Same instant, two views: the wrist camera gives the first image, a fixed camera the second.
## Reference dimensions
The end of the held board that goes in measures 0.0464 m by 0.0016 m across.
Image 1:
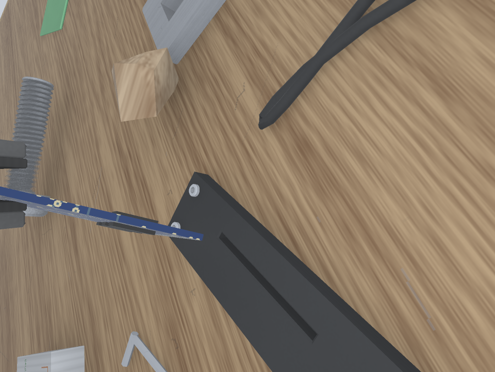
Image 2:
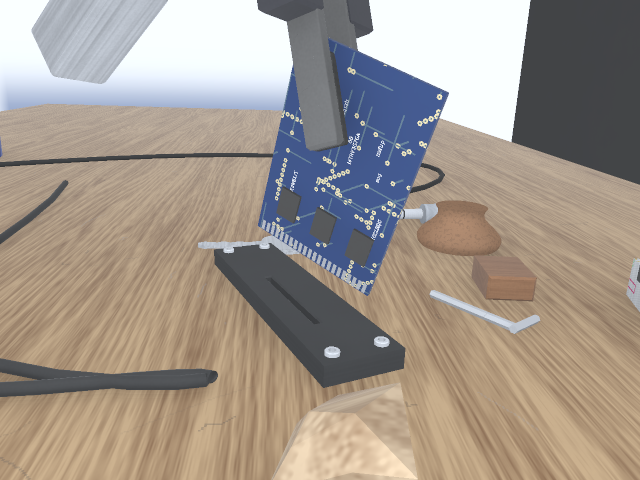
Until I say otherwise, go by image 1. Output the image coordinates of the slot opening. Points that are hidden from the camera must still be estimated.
(260, 279)
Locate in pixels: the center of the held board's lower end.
(174, 234)
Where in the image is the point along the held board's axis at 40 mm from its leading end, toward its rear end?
(24, 200)
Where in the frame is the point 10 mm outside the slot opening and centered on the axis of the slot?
(238, 281)
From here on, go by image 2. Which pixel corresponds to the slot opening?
(290, 297)
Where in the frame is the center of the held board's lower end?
(311, 258)
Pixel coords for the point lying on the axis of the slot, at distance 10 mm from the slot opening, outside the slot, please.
(291, 272)
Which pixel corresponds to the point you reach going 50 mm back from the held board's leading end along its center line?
(351, 123)
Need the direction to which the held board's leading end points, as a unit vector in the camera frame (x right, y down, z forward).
[-0.24, 0.79, 0.57]
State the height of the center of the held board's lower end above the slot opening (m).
0.0222 m
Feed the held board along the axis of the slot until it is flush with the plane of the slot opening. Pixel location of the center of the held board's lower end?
(309, 319)
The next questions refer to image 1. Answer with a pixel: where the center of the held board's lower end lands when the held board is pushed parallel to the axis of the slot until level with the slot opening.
(226, 237)
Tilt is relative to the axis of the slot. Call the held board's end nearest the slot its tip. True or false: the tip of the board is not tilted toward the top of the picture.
True
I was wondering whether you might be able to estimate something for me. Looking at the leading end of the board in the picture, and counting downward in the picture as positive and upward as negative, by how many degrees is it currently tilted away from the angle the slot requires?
+11°
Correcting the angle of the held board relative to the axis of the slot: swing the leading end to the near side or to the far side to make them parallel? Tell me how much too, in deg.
Far side, 19 degrees
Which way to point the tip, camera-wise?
Away from the camera.
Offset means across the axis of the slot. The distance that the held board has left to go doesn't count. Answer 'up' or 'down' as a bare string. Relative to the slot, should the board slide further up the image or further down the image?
down
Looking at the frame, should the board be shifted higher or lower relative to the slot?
Lower
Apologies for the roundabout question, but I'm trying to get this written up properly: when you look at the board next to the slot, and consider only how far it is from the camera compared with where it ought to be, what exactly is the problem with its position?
It's too far from the camera
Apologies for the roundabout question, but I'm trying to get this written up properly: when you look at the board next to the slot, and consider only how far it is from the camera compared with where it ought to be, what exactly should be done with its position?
Move it closer to the camera
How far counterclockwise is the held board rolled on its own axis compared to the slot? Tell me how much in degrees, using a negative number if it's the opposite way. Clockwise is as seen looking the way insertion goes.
31
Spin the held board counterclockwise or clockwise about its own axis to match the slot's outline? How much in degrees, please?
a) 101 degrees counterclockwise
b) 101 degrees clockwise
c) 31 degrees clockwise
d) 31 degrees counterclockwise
c
